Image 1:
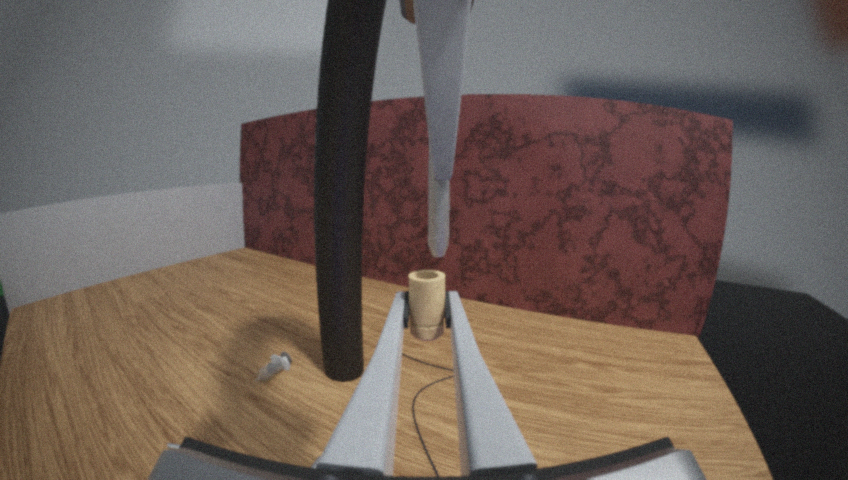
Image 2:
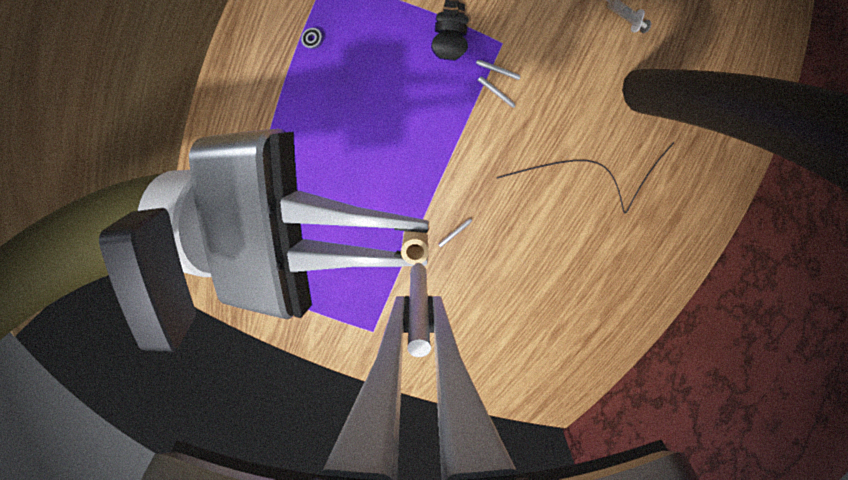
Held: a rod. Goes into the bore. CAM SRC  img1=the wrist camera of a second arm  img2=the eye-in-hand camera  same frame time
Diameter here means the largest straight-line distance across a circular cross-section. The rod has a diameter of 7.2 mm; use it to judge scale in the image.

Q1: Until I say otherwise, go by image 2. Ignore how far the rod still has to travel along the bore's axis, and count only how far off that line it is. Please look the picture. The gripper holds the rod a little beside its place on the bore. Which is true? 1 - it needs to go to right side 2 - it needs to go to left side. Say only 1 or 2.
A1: 2
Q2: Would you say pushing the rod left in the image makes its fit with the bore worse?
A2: No
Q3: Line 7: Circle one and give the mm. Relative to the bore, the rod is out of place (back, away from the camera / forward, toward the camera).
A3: Back, away from the camera, 4 mm
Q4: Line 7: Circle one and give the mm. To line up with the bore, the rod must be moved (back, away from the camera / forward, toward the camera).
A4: Forward, toward the camera, 4 mm
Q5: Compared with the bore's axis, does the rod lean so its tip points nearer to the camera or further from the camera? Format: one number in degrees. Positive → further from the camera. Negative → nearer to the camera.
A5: 0
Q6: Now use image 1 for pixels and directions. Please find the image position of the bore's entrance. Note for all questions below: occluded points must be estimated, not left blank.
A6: [426, 275]
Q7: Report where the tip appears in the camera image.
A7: [438, 255]
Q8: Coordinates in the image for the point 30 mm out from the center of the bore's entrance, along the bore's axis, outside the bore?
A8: [426, 190]
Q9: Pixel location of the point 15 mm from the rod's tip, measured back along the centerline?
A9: [438, 213]
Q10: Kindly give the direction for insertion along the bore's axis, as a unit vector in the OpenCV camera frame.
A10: [0.00, 0.98, 0.21]
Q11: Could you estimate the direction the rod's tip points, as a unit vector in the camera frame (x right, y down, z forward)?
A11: [-0.01, 0.98, 0.21]
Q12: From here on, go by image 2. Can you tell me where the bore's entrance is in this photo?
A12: [415, 252]
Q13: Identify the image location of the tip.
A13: [418, 266]
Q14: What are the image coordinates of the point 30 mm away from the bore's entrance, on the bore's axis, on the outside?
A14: [414, 284]
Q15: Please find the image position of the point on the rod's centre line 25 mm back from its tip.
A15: [418, 296]
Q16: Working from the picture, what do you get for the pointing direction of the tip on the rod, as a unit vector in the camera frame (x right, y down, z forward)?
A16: [-0.03, -0.39, 0.92]
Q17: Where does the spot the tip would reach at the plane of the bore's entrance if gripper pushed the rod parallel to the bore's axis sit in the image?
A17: [418, 259]
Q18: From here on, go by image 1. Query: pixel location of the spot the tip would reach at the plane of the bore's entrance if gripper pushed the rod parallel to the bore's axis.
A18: [438, 273]
